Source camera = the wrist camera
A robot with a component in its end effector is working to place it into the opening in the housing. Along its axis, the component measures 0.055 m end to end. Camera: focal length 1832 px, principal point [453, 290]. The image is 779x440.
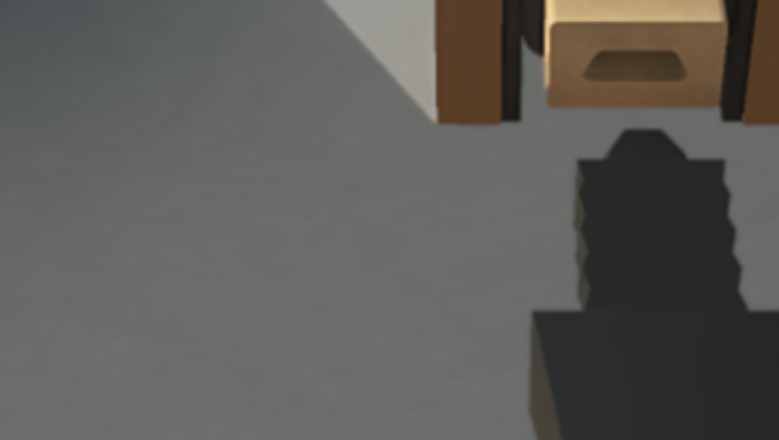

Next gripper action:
It's lined up and straight, so guide it straight in.
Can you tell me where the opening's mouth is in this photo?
[635, 65]
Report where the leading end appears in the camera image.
[642, 134]
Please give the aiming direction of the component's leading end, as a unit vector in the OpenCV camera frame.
[0.01, -0.68, 0.73]
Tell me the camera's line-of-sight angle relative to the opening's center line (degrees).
36 deg
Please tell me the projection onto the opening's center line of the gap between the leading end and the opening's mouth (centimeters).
0.72 cm
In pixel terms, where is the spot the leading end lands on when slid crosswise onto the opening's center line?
[642, 134]
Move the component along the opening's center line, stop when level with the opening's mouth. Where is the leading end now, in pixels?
[635, 65]
